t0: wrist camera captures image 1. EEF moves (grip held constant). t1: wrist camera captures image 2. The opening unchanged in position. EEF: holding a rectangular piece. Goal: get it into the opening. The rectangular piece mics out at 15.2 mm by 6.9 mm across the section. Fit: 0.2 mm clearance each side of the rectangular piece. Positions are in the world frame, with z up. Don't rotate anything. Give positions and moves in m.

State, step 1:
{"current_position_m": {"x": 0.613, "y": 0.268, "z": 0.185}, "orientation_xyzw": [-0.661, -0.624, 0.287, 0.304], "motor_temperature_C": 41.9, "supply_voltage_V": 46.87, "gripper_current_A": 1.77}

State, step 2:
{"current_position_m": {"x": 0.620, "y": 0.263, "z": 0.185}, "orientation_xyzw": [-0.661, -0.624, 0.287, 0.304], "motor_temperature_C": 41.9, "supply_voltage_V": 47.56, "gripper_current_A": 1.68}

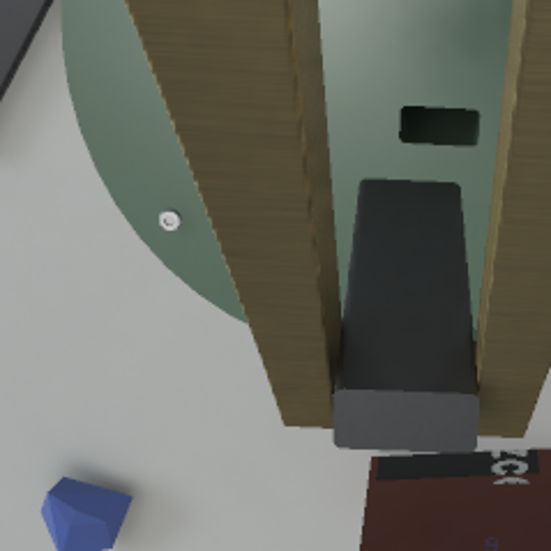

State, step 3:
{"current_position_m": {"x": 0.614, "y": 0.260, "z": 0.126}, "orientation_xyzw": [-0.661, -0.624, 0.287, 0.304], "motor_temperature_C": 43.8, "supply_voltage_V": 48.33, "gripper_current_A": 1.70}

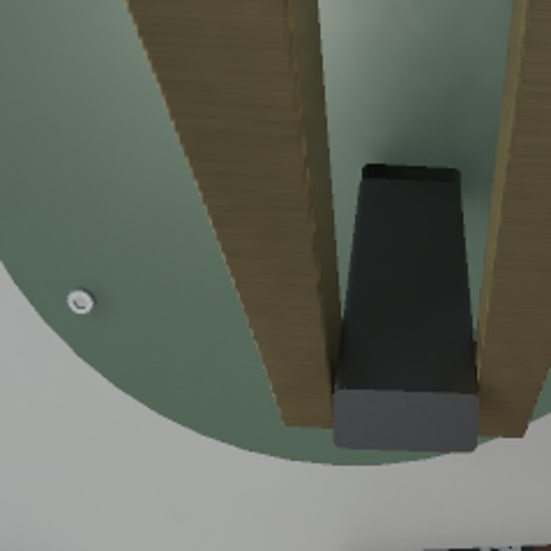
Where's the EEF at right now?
{"x": 0.614, "y": 0.260, "z": 0.126}
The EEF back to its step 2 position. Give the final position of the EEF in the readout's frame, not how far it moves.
{"x": 0.620, "y": 0.263, "z": 0.185}
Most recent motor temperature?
43.8 C
